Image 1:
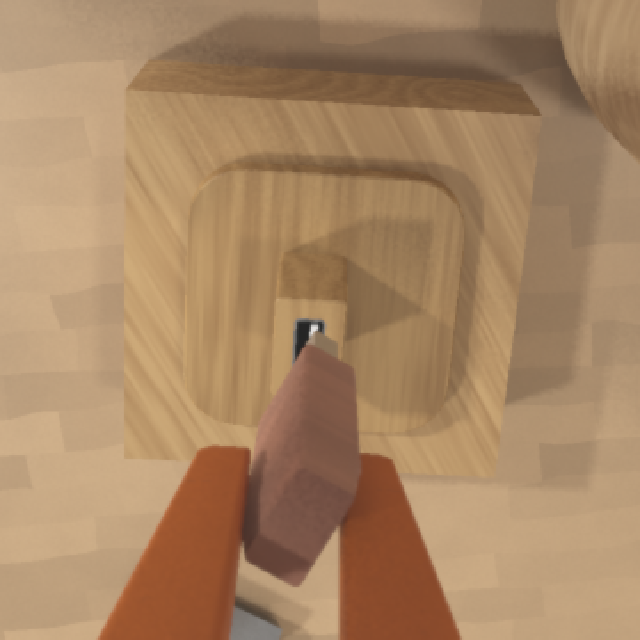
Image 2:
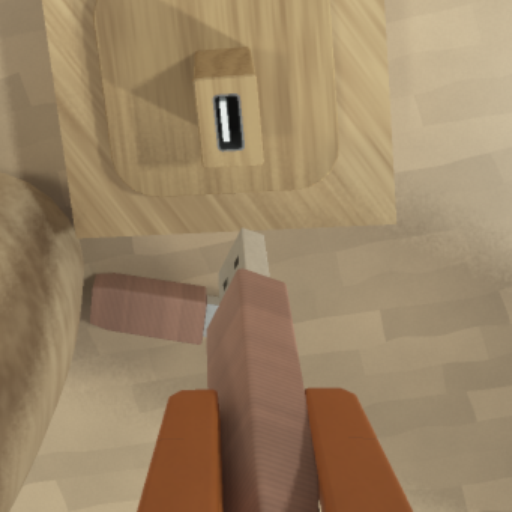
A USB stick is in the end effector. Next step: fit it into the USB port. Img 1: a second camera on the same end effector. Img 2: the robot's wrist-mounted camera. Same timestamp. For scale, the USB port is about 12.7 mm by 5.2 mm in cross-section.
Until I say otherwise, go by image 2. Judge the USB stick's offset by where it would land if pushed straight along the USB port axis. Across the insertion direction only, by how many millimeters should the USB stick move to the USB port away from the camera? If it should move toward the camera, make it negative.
-13.8 mm

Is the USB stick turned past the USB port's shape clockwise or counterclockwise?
clockwise

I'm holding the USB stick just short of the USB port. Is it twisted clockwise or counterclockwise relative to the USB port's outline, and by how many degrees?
Clockwise, 27 degrees.

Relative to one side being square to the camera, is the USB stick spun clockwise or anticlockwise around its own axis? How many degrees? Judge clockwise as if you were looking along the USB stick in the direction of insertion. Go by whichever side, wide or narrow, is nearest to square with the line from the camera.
26 deg clockwise

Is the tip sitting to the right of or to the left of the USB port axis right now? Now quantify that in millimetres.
0.3 mm right

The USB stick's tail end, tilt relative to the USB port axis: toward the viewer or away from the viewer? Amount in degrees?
9 deg away

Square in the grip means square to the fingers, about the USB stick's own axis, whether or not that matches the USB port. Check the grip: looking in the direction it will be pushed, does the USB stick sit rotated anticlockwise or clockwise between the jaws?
It sits rotated clockwise between the jaws.

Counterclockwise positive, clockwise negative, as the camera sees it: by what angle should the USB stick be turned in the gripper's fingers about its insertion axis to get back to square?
27°
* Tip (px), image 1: (308, 365)
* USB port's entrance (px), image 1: (308, 349)
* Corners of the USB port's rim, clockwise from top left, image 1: (296, 320), (323, 321), (319, 378), (293, 377)
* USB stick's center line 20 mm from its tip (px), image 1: (305, 419)
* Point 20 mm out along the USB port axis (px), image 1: (305, 407)
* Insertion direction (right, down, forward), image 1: [-0.01, -0.29, 0.96]
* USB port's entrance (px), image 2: (228, 122)
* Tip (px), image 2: (240, 254)
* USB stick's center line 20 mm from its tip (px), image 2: (249, 346)
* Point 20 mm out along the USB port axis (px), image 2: (231, 164)
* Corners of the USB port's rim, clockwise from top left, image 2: (214, 96), (237, 95), (242, 148), (219, 149)
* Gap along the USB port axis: 28.7 mm
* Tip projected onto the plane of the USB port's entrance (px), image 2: (234, 179)
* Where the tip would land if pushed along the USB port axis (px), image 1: (312, 286)

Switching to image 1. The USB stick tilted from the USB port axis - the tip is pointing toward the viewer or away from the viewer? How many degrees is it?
9 deg away

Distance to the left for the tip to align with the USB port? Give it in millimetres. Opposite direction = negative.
0.1
